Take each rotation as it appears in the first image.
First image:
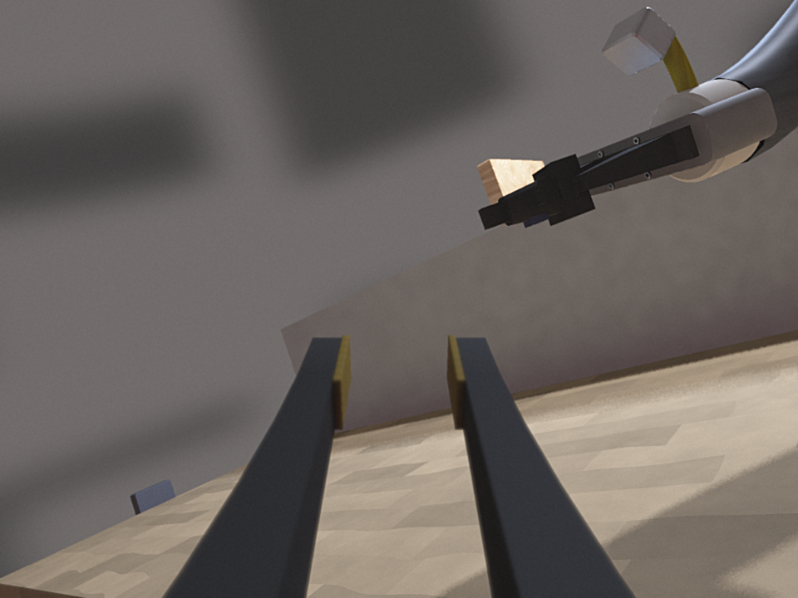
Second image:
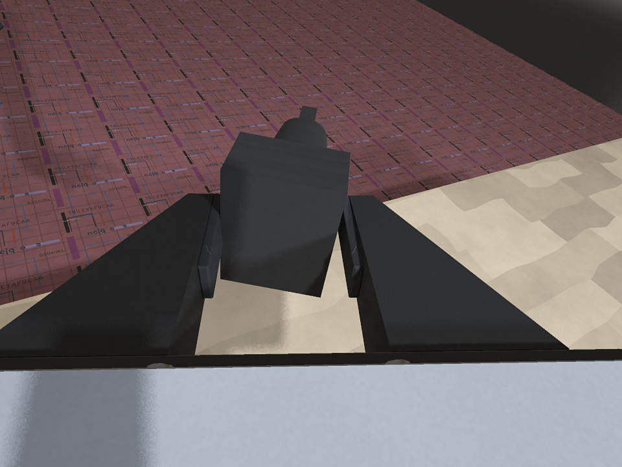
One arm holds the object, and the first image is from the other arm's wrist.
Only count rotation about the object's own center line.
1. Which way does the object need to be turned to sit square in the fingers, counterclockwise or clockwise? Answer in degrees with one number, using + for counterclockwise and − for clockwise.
-6

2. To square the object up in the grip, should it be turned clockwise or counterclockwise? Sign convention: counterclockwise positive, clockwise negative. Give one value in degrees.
-6
